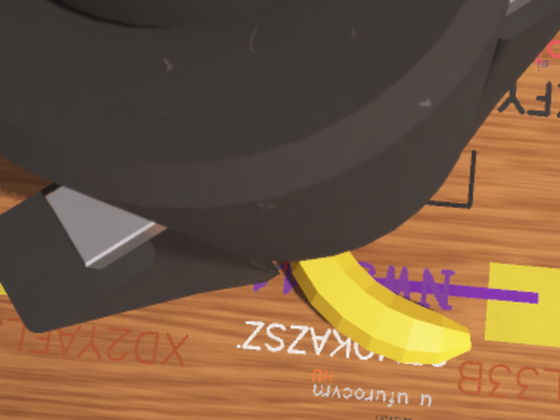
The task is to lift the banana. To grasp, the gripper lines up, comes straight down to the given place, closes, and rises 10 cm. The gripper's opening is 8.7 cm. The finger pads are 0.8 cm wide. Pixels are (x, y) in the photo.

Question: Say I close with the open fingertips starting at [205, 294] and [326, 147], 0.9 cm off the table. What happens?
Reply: The fingers miss it, and close on air.
